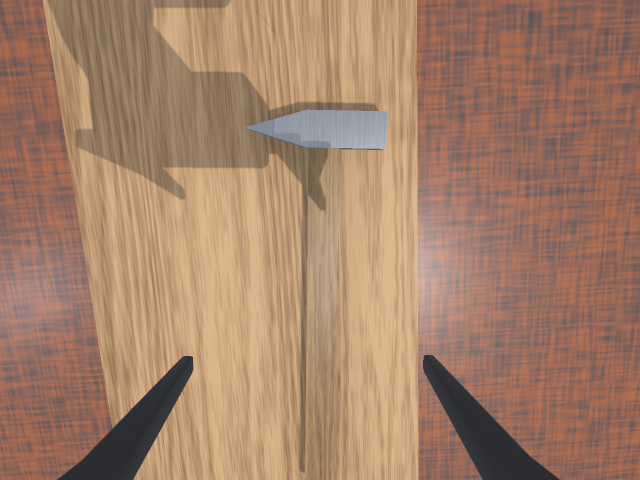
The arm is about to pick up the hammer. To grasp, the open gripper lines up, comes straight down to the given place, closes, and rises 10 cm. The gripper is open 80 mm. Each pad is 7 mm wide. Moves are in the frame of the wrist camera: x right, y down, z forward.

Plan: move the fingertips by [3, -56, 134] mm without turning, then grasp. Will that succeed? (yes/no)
yes

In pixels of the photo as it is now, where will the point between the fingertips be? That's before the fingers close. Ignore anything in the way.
[318, 219]

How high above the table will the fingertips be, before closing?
11 mm
